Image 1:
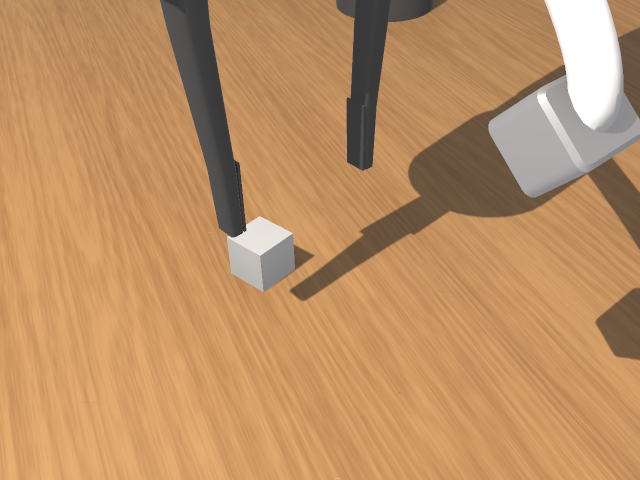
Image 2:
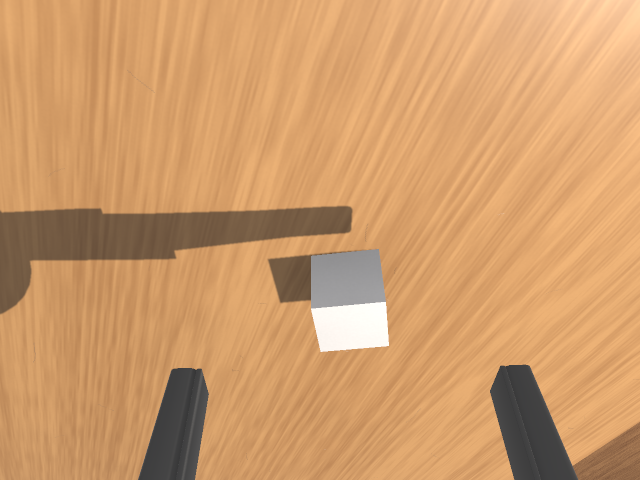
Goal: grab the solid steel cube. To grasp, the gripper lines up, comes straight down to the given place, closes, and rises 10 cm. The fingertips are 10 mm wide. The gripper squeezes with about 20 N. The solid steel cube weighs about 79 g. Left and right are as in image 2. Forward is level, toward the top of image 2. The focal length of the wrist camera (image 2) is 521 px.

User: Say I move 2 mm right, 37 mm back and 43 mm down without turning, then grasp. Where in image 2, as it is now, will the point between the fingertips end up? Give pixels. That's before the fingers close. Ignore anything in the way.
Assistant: [345, 324]

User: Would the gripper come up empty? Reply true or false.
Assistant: false

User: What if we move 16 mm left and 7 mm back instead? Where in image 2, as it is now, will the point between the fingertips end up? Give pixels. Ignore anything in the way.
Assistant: [278, 397]
